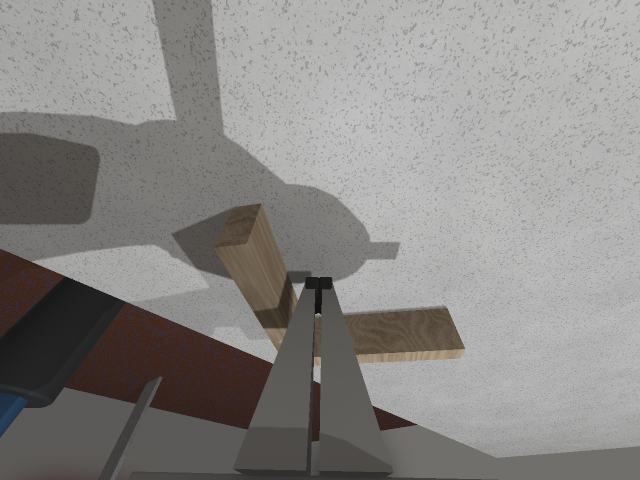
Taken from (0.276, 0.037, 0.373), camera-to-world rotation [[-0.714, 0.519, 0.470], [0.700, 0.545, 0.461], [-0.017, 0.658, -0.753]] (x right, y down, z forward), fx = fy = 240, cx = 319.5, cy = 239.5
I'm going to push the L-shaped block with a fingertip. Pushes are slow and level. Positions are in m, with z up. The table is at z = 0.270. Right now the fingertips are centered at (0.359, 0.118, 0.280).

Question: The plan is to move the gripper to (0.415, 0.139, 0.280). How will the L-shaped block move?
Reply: It slides, and turns counterclockwise by about 25° (seen from above).

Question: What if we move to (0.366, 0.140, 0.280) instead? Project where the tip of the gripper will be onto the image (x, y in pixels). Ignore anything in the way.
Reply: (333, 301)

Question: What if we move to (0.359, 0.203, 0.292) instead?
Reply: (399, 348)

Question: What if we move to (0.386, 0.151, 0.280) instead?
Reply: (324, 319)
